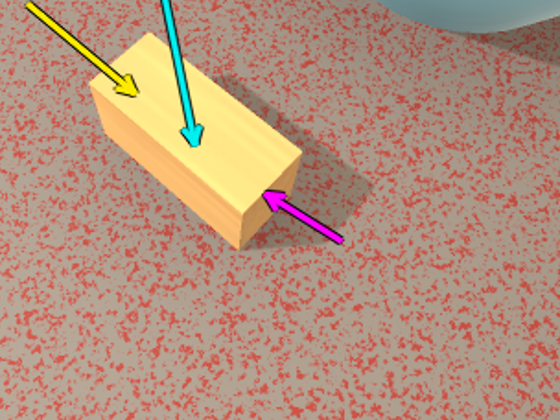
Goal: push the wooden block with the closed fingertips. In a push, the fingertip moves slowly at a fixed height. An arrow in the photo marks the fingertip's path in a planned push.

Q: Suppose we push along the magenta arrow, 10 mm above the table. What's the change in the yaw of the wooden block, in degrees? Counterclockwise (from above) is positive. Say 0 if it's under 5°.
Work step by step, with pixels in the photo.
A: The push goes from (340, 240) to (266, 194).
In the photo, it goes mostly left.
The center of mass is at (194, 141). Projected to the push's height, it's at (194, 148).
The push's line passes through the center of mass.
Pushing left, through the center of mass, slides it with almost no turn.
Answer: 0
